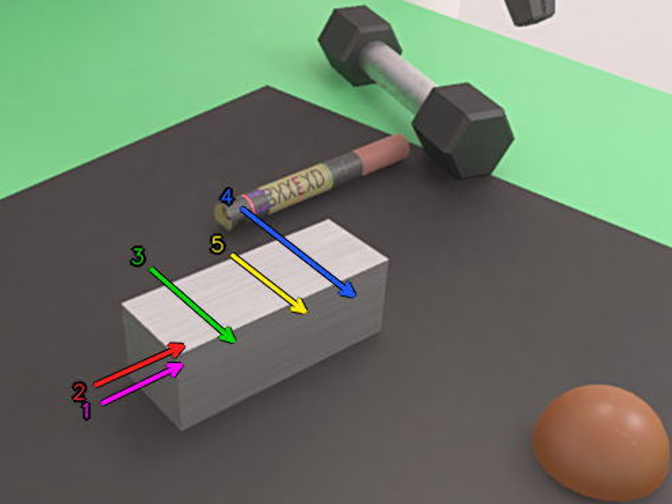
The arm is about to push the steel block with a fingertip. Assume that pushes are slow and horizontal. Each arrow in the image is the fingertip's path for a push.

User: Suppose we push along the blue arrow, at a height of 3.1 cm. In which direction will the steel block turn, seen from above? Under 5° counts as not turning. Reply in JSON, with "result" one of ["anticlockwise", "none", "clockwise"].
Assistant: {"result": "clockwise"}
